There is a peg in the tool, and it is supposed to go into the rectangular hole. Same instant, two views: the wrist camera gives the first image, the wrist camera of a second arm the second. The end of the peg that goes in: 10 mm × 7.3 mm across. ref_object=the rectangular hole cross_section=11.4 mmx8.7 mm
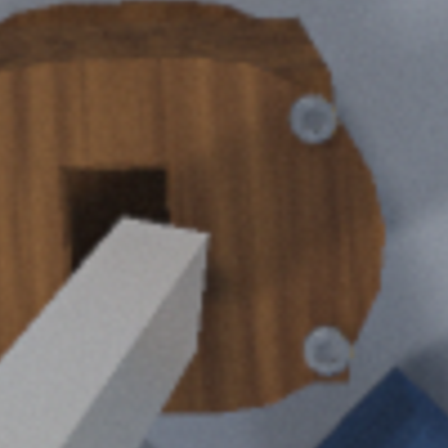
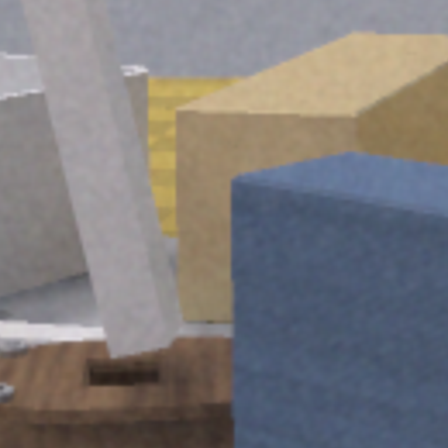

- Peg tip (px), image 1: [159, 283]
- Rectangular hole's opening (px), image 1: [120, 236]
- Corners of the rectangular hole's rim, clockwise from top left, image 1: [66, 172], [167, 169], [174, 301], [73, 303]
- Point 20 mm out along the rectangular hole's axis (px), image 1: [122, 298]
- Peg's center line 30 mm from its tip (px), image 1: [78, 396]
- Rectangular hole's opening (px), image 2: [124, 370]
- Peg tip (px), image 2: [148, 339]
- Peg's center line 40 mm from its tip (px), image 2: [69, 23]
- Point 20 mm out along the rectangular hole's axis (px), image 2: [121, 211]
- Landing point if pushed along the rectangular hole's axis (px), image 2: [148, 376]
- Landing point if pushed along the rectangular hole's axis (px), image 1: [158, 269]

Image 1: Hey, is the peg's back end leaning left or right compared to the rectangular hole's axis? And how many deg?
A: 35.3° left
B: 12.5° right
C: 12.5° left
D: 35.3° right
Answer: C

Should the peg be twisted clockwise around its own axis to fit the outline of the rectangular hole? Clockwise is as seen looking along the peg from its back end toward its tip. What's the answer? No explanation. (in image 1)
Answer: No

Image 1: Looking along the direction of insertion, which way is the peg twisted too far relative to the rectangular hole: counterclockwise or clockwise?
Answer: clockwise

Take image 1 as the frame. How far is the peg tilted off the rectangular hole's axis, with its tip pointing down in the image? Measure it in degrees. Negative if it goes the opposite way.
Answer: -1.4

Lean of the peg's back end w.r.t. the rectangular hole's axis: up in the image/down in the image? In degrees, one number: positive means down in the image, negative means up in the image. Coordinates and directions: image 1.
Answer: 1.4

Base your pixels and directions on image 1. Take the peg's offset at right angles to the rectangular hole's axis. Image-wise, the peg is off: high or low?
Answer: Low

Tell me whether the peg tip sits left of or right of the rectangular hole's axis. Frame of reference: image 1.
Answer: Right

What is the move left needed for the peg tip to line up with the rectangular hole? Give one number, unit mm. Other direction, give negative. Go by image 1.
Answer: 3
